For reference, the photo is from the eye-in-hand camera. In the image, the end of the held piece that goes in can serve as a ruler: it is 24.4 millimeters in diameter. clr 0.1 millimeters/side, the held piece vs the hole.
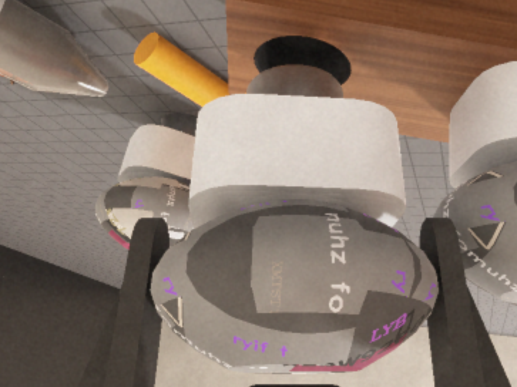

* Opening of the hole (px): (302, 66)
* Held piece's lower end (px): (294, 91)
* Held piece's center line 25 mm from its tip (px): (294, 182)
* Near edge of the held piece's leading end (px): (298, 64)
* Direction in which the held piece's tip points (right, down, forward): [0.00, -0.88, 0.48]
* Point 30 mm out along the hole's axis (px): (285, 170)
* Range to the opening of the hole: 13.7 cm
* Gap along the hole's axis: 9.3 mm
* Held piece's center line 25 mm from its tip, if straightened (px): (279, 183)
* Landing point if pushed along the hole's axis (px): (299, 61)

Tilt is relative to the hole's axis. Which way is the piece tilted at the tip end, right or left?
Left

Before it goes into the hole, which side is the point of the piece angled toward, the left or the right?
It's angled toward the left.

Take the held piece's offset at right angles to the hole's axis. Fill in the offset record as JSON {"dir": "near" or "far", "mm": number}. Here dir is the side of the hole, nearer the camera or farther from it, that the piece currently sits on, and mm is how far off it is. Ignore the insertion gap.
{"dir": "near", "mm": 2.1}

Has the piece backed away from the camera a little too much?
No

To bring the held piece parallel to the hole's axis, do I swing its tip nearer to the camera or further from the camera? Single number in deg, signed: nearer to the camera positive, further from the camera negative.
+2.5

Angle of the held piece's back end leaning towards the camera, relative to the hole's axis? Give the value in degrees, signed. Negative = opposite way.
+2.5
